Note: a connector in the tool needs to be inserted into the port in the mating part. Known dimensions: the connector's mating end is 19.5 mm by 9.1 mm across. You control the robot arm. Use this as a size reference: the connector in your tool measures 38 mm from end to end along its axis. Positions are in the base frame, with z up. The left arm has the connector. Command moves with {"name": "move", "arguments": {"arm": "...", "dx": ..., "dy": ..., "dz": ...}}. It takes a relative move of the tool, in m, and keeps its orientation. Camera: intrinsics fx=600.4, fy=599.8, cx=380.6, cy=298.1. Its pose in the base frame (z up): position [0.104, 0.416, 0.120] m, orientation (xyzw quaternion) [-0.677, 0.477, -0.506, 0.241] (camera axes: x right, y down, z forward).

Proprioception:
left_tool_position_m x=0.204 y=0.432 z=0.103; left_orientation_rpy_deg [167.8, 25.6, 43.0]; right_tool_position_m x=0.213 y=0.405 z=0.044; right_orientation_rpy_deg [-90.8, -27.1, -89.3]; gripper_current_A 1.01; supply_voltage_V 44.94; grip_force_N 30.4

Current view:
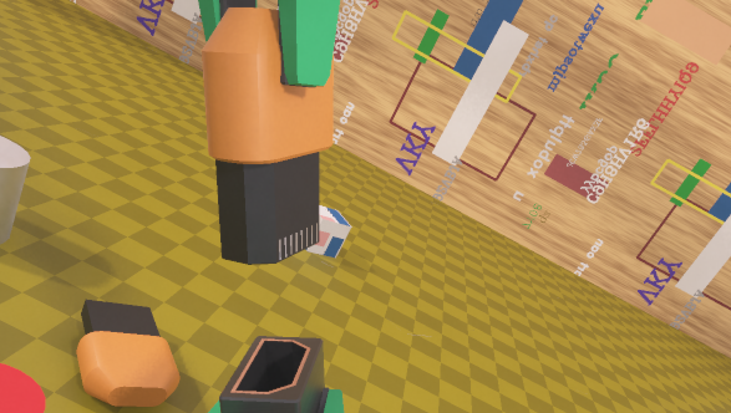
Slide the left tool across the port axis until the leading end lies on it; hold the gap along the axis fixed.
{"name": "move", "arguments": {"arm": "left", "dx": 0.000, "dy": 0.002, "dz": -0.001}}
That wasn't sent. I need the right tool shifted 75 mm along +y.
{"name": "move", "arguments": {"arm": "right", "dx": 0.000, "dy": 0.075, "dz": 0.000}}
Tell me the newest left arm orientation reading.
[167.8, 25.6, 43.0]
